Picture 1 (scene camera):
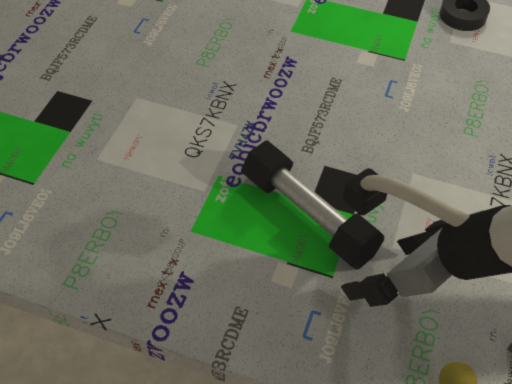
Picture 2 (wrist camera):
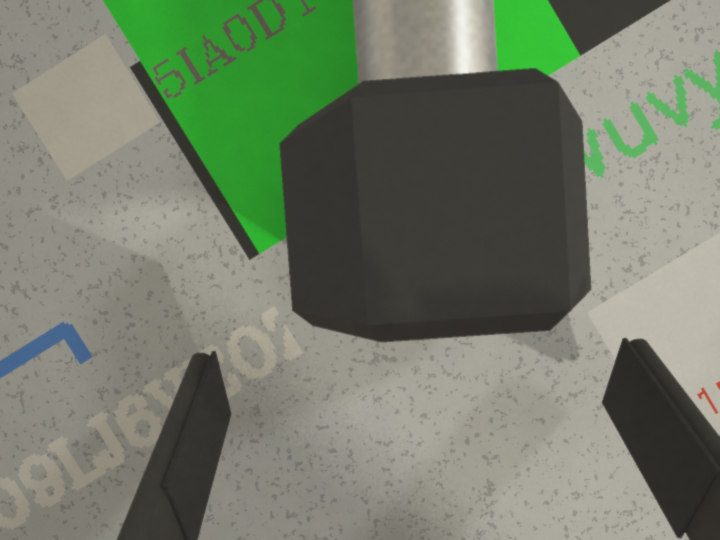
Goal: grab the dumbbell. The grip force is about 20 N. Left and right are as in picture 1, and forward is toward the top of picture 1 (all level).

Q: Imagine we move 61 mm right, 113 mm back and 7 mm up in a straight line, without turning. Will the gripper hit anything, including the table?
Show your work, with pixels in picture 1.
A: Path of the gripper's tip: [375, 269] to [455, 371]
Height above the table: 11 mm to 19 mm
Nothing is in the way.
Answer: No
